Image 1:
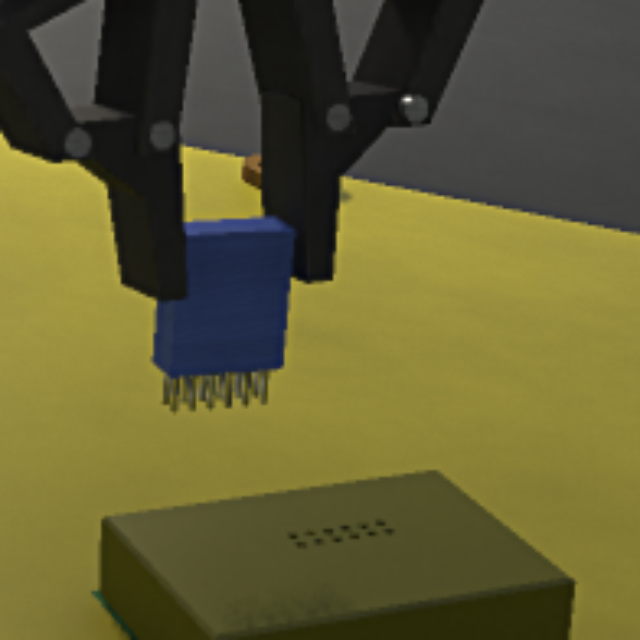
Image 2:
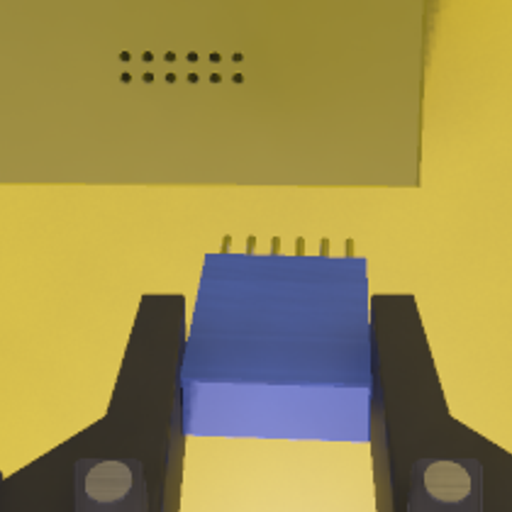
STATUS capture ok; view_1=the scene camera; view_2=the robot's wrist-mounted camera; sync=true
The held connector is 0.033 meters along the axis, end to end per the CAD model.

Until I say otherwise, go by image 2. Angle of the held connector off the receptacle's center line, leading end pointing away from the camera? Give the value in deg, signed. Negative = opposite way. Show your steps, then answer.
If it were straight, the held connector would be seen about 32° from end-on
It's seen about 33° from end-on
Its back end leans 33 - 32 = 1° away from the camera, so its leading end points towards the camera
So: -1
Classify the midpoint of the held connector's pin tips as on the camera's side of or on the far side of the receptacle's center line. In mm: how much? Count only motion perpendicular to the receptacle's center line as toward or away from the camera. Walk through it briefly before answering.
Image 2: leading end at (288, 251), receptacle at (181, 67)
Image 1: leading end at (214, 403), receptacle at (341, 533)
Let g be the gap along the axis, d the offset away from image 2's camera, and s the offset to the right in image 2
s ≈ 19.0 mm
In image 2 it looks 21.7 mm out along the axis: 0.4 g + 0.91 d - 0.12 s = 21.7
In image 1 it looks 21.6 mm out along the axis: 0.91 g + 0.39 d - 0.15 s = 21.6
Solving: g = 19.2 mm, d = 17.9 mm
So: Far side, 17.9 mm
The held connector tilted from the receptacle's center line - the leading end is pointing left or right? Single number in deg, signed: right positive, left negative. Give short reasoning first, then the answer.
Leading end at (288, 251)
30 mm back along its center line: (276, 393)
If it were straight, that would be at (286, 391)
The difference has a component of 9.2 px left
At about 8.47 px/mm, that's 9.2 / 8.47 = 1.1 mm
Its back end leans asin(1.1 / 30) = 2° that way, so its leading end points right
So: +2
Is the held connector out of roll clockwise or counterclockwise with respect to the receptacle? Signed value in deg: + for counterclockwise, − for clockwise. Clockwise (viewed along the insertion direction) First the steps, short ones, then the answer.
Across its leading end, its midline runs from (227, 249) to (349, 253)
Matched to the receptacle, that would run from (227, 249) to (349, 253)
So it's rolled about 0°
So: 0
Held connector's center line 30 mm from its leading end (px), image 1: (227, 243)
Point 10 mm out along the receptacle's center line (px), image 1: (345, 482)
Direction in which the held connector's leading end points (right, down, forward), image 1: [-0.07, 0.92, 0.39]
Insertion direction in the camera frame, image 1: [-0.04, 0.91, 0.41]
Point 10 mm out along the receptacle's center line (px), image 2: (174, 94)
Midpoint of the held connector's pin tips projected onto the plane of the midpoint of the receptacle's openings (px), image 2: (289, 185)
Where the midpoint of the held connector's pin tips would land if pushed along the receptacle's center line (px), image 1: (209, 501)
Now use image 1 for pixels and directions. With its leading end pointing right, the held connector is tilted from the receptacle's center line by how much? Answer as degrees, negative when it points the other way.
-2
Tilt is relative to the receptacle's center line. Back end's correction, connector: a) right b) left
b
